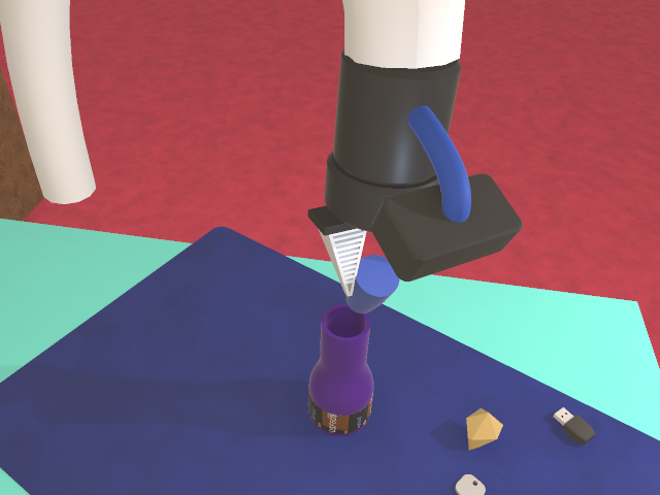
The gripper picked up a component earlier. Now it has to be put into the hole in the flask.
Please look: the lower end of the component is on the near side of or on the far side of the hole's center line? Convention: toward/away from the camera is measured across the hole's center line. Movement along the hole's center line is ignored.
far side

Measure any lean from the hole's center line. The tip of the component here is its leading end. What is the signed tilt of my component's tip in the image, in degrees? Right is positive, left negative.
-13°

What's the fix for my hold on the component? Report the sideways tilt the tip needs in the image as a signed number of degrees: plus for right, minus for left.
13°

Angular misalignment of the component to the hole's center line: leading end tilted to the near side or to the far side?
far side

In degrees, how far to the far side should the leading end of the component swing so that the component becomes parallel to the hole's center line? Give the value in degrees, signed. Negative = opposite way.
-20
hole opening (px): (345, 321)
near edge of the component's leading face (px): (358, 313)
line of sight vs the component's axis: 28 deg
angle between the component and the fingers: 28 deg
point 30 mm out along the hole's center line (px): (347, 293)
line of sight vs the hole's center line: 43 deg
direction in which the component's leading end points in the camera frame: [-0.23, 0.46, 0.86]
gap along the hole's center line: 11.0 mm
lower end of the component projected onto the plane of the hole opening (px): (359, 309)
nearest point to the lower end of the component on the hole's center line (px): (346, 311)
